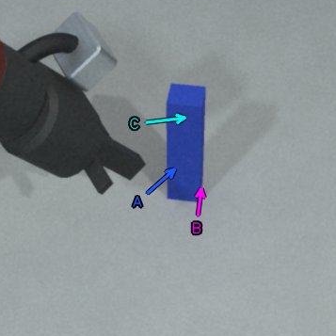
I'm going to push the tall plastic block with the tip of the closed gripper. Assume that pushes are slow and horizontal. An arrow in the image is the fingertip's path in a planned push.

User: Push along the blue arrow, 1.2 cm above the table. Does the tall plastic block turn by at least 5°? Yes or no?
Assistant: Yes
